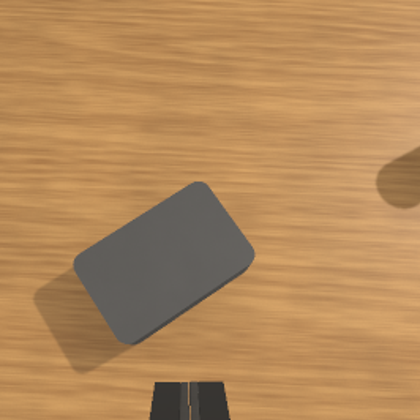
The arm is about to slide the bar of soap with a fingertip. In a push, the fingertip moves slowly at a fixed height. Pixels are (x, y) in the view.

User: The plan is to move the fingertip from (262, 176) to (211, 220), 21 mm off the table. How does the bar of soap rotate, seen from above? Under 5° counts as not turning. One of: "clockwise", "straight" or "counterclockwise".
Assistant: straight
